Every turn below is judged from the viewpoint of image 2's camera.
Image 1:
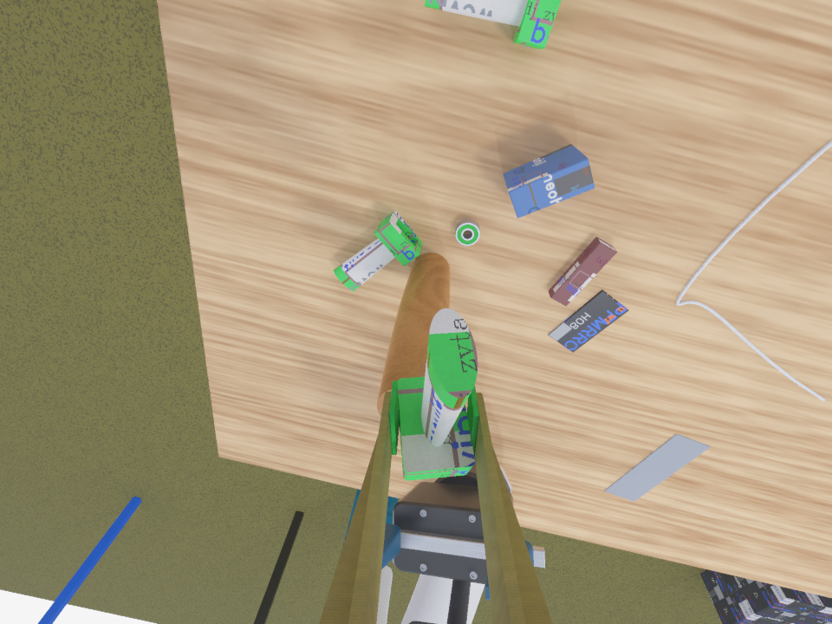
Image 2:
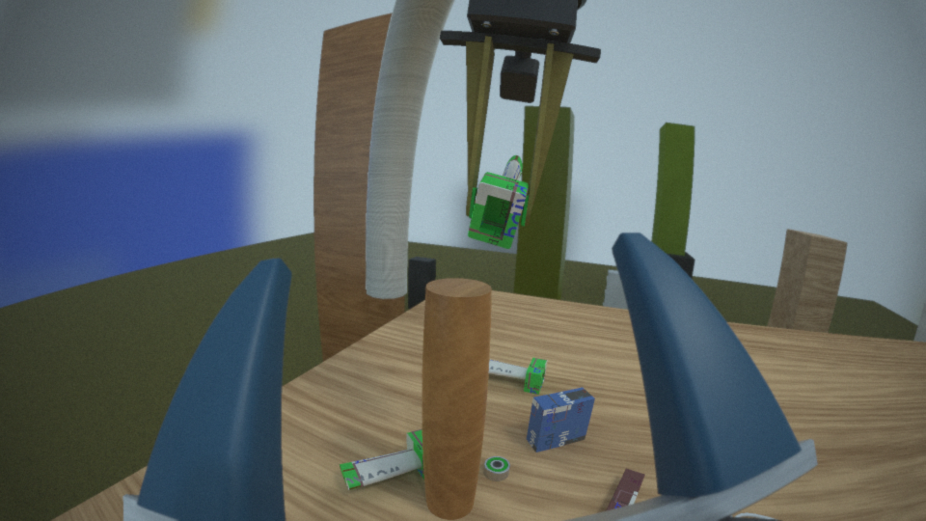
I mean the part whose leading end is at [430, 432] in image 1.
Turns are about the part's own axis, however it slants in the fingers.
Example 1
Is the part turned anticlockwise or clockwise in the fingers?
Clockwise
